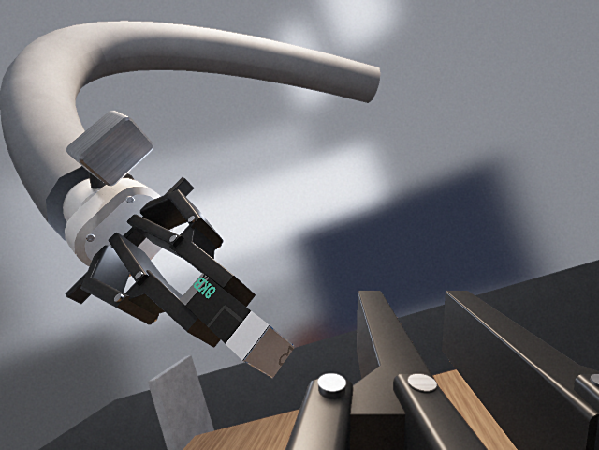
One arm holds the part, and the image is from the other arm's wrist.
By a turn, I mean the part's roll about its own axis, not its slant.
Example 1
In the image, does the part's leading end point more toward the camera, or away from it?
Toward
